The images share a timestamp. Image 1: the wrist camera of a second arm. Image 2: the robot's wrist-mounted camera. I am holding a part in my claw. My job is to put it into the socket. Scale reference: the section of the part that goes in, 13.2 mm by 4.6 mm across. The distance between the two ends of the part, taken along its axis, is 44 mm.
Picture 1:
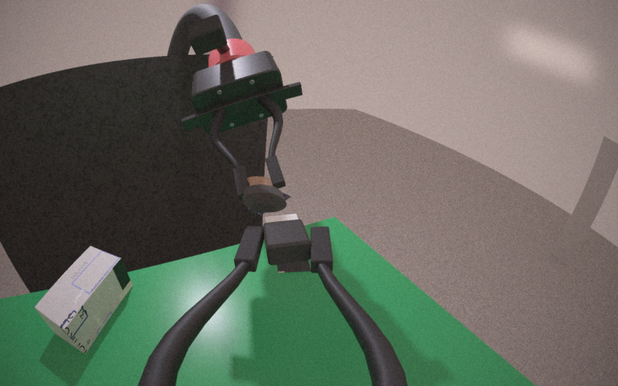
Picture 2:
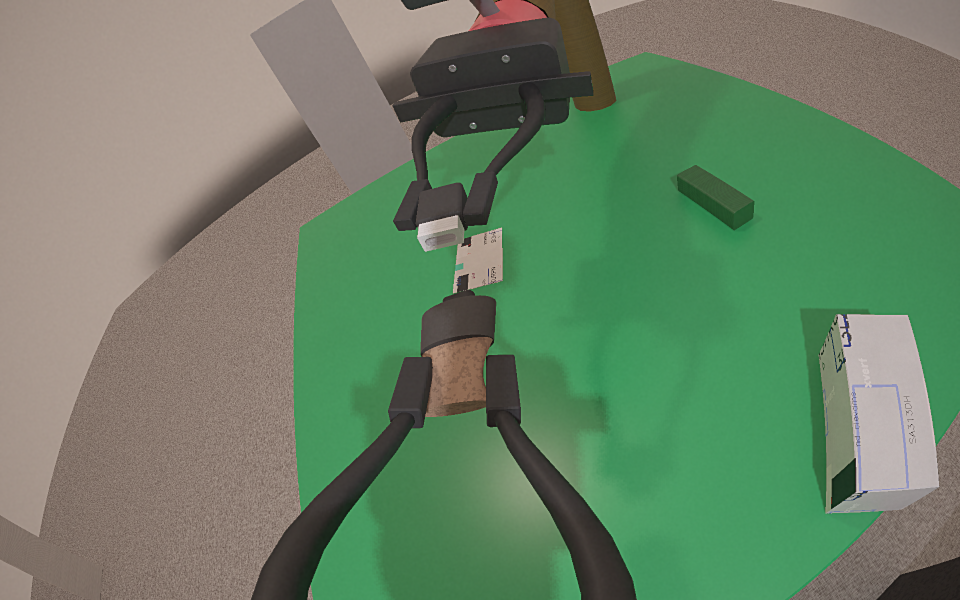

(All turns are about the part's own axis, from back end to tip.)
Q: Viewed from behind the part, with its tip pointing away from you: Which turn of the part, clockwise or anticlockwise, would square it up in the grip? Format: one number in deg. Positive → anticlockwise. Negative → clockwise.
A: -26
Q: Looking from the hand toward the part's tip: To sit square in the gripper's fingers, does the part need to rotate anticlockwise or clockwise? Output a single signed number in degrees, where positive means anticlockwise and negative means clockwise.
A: -26
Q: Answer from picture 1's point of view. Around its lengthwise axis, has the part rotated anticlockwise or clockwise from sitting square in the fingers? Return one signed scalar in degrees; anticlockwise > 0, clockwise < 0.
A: -26
